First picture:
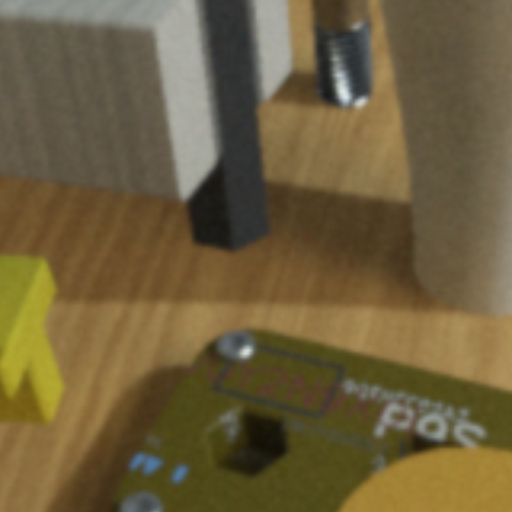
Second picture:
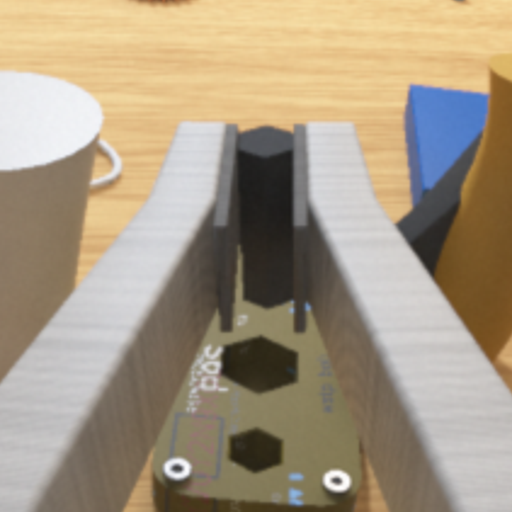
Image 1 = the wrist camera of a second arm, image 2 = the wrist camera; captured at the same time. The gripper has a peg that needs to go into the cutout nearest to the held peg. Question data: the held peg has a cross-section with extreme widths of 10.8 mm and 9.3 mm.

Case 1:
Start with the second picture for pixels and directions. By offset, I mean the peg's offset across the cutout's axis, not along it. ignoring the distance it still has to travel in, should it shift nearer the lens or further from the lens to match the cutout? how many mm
nearer the lens, 1.9 mm

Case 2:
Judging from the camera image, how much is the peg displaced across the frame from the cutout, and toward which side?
1.3 mm toward the left

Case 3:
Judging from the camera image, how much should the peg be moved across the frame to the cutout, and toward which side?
1.3 mm toward the right

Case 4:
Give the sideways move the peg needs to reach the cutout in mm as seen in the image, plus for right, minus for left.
+1.3 mm

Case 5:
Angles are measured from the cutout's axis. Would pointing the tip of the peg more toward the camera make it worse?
No

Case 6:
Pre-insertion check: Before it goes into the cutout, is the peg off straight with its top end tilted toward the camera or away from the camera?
Its top end is tilted 3° toward the camera.

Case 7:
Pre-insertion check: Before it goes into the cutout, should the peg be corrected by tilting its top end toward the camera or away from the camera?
Its top end should be tilted 3° away from the camera.

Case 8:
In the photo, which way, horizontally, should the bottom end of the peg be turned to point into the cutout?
Left
